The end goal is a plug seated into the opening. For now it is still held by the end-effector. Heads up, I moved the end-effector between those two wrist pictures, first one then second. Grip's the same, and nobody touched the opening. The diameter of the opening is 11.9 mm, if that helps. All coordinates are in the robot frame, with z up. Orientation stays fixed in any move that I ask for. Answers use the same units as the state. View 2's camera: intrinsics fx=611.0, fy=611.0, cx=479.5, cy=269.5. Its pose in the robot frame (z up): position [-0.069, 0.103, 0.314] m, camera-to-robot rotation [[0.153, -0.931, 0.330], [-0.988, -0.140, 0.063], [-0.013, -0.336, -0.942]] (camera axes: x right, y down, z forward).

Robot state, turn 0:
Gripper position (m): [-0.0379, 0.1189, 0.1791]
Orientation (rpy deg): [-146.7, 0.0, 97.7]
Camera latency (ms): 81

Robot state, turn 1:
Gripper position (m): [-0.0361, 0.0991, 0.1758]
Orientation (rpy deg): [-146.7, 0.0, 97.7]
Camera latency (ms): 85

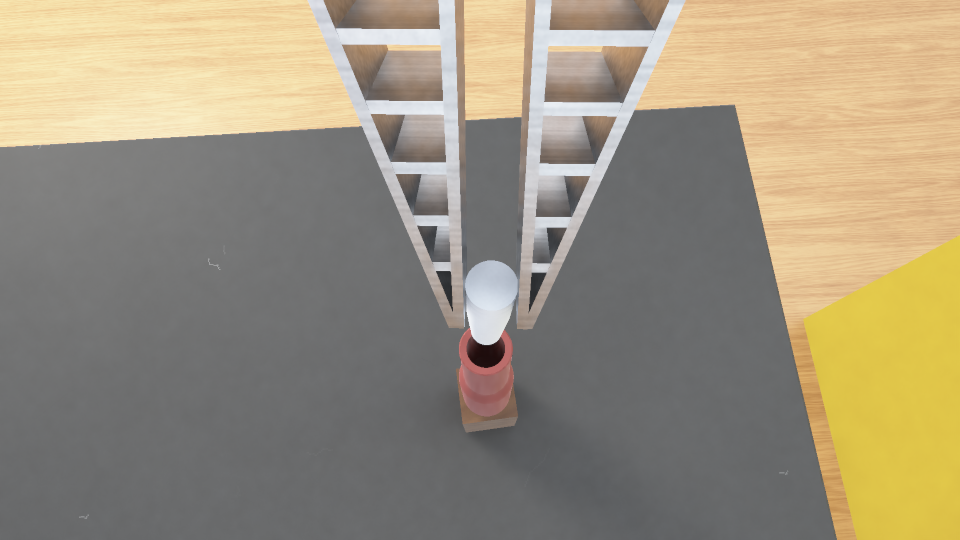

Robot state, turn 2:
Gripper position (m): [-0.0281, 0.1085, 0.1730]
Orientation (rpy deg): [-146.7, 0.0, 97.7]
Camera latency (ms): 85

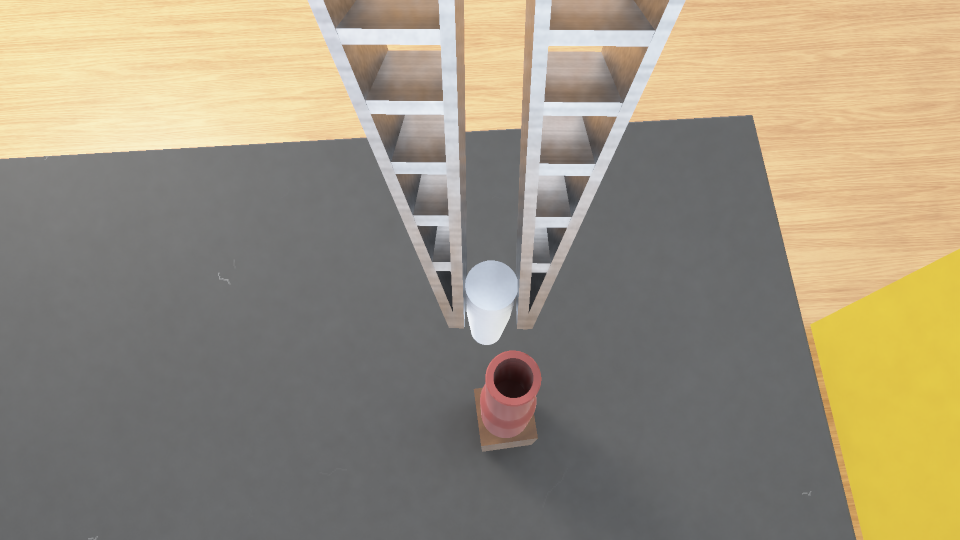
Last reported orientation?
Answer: [-146.7, 0.0, 97.7]
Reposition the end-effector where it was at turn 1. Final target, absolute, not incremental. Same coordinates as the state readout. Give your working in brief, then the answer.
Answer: Now at [-0.0281, 0.1085, 0.1730]
Move by [-0.0080, -0.0094, 0.0028]
x: -0.0281 - 0.0080 = -0.0361
y: 0.1085 - 0.0094 = 0.0991
z: 0.1730 + 0.0028 = 0.1758
=> [-0.0361, 0.0991, 0.1758]
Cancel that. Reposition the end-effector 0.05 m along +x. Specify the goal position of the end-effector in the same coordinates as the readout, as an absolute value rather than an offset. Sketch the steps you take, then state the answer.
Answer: Now at [-0.0281, 0.1085, 0.1730]
Move by [0.0500, 0.0000, 0.0000]
x: -0.0281 + 0.0500 = 0.0219
y: 0.1085 + 0.0000 = 0.1085
z: 0.1730 + 0.0000 = 0.1730
=> [0.0219, 0.1085, 0.1730]
